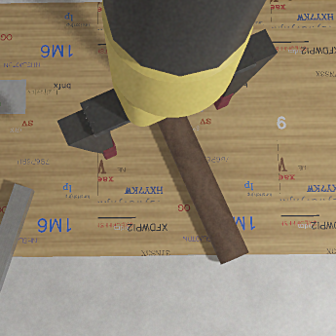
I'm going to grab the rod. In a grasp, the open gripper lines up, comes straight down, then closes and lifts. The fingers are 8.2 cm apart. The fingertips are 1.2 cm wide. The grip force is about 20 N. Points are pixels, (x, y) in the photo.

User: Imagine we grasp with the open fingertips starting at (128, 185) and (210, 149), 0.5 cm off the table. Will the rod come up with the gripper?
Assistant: Yes
